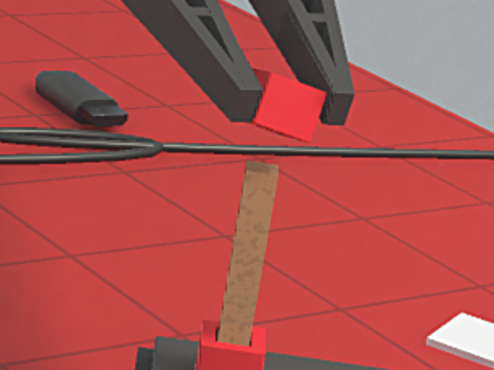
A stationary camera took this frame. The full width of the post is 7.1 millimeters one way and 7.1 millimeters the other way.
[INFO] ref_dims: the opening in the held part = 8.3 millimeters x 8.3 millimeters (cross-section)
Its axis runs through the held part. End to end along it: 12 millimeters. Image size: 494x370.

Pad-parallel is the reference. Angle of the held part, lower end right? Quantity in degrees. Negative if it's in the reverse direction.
-17
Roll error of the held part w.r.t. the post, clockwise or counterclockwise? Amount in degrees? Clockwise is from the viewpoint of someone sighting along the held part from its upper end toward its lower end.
counterclockwise, 22°
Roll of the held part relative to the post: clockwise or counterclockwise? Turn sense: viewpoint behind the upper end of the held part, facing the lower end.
counterclockwise
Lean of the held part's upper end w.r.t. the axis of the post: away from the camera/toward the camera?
away
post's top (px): (262, 167)
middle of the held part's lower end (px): (268, 129)
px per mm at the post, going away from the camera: 1.5
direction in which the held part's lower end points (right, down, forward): [-0.32, 0.95, 0.00]
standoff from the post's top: 9 mm
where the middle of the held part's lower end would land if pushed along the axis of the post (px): (261, 169)
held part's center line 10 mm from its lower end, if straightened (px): (275, 86)
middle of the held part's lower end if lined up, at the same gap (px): (269, 128)
